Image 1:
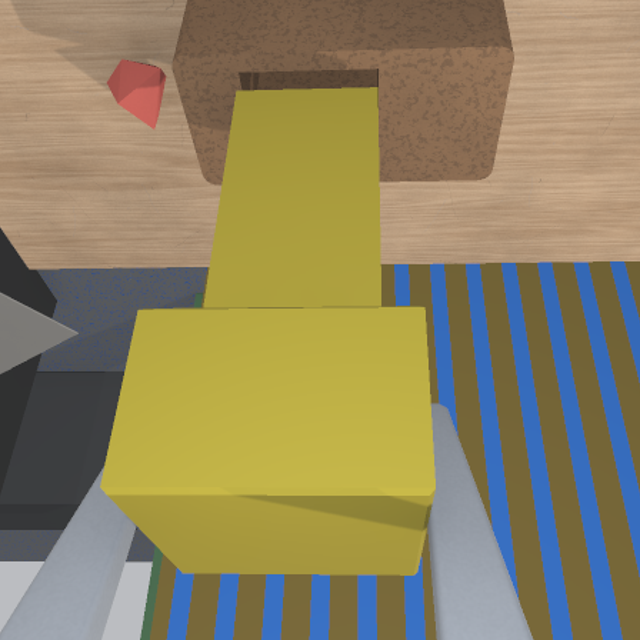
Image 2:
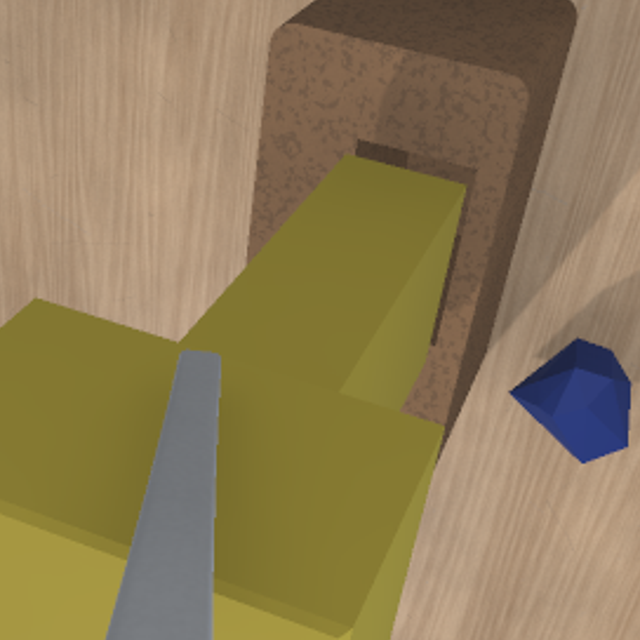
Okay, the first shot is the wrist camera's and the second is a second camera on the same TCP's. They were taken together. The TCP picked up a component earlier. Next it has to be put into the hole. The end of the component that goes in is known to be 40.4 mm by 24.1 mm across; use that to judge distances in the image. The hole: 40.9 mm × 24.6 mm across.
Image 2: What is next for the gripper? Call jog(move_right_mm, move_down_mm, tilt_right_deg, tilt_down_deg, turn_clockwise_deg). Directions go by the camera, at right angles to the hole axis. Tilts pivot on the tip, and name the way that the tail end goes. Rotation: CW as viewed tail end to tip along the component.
jog(0.0, 0.1, 0, 0, 0)
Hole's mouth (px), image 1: (311, 105)
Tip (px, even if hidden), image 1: (310, 120)
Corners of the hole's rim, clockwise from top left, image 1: (238, 72), (378, 68), (378, 135), (251, 138)
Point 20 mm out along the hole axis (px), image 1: (308, 151)
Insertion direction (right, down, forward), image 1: [0.02, -0.84, 0.54]
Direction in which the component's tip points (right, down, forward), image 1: [0.02, -0.84, 0.54]
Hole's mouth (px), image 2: (398, 246)
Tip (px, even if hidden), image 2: (389, 259)
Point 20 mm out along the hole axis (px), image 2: (369, 289)
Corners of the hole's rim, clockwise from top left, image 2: (357, 138), (477, 169), (435, 346), (328, 314)
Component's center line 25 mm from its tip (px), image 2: (350, 317)
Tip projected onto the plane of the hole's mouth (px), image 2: (398, 246)
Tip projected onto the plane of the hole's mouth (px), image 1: (311, 105)
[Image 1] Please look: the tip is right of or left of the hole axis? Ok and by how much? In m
0.0001 m left
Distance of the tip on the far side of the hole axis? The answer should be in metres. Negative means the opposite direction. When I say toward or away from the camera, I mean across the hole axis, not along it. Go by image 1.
0.0000
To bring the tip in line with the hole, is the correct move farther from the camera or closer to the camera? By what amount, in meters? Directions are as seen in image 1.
0.0000 m
